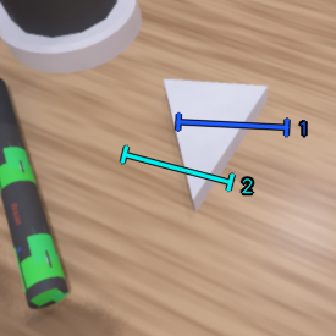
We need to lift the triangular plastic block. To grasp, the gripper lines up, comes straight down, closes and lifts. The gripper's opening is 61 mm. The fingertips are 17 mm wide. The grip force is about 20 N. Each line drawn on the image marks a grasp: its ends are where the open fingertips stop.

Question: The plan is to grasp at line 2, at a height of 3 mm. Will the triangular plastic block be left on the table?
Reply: No.
